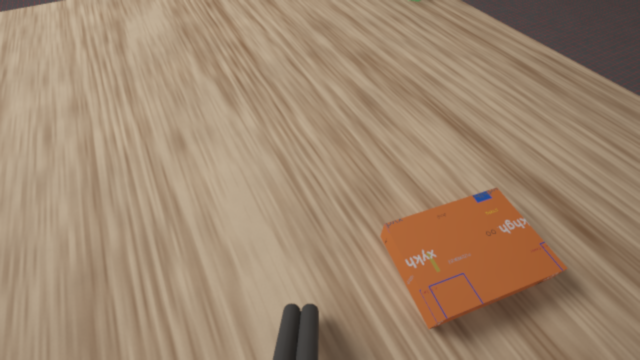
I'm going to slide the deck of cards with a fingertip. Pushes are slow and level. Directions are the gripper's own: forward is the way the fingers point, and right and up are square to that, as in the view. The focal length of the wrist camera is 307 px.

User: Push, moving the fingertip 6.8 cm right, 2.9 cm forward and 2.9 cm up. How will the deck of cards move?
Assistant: It slides, and turns clockwise by about 10° (seen from above).

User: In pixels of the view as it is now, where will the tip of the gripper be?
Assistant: (409, 246)

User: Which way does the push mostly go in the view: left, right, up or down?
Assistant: right

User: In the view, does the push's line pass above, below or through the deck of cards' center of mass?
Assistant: Above it

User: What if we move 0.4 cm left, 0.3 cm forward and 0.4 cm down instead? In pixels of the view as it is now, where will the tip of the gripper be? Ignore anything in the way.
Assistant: (294, 316)

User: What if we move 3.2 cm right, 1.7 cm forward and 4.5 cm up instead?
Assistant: (355, 227)

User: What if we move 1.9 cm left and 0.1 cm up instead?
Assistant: (267, 311)

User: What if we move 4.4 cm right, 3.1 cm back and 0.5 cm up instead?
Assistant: (393, 340)
